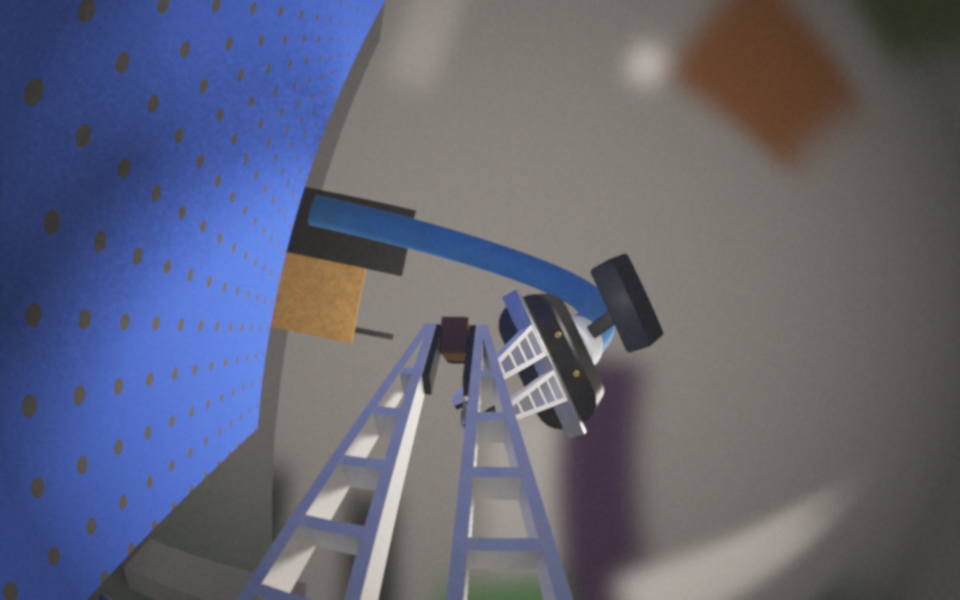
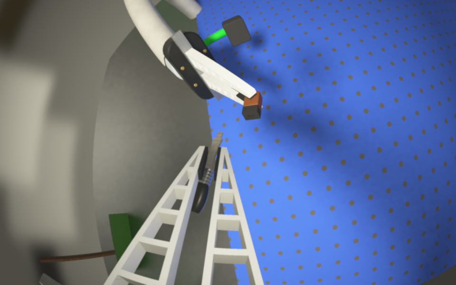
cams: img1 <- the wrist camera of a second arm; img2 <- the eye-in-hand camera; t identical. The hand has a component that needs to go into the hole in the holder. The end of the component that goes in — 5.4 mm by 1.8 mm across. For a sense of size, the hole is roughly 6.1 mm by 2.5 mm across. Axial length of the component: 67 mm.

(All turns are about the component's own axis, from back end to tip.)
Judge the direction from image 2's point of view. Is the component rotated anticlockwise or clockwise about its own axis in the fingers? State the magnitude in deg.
anticlockwise, 26°

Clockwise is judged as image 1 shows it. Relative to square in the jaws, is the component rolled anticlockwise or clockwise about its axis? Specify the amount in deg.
clockwise, 26°
